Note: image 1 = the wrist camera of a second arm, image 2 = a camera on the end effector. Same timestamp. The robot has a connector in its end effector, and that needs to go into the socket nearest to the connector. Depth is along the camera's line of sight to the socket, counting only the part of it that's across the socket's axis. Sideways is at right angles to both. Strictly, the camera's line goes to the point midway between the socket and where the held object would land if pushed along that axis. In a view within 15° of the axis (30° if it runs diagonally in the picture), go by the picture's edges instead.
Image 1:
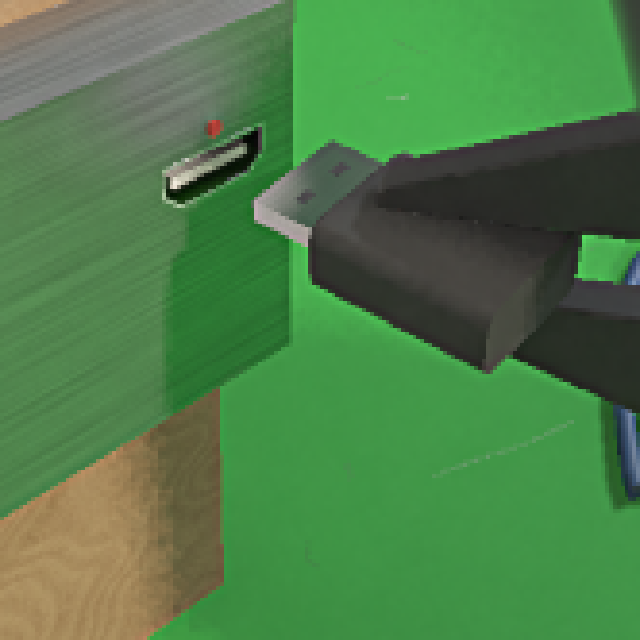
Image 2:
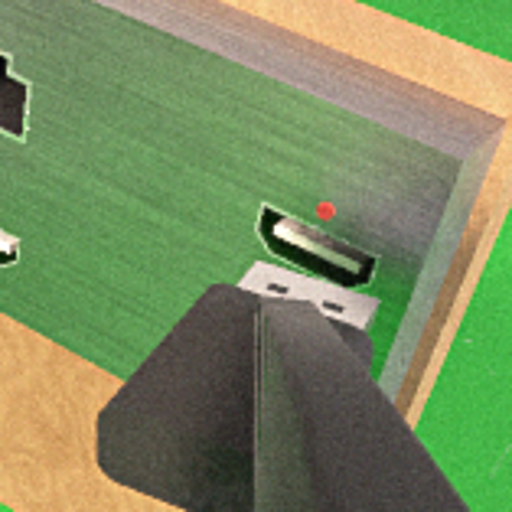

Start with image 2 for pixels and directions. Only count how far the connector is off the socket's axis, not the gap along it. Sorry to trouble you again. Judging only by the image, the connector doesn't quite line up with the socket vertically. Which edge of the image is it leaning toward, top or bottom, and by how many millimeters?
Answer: Bottom, 4 mm
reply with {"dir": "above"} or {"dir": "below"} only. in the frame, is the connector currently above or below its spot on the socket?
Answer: {"dir": "below"}
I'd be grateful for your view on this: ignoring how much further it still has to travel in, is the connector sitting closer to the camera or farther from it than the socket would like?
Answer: closer
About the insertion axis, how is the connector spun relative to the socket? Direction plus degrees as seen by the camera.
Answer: CCW 5°
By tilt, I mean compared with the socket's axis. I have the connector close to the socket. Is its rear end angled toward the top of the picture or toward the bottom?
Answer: Bottom
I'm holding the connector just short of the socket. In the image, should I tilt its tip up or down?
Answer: Down
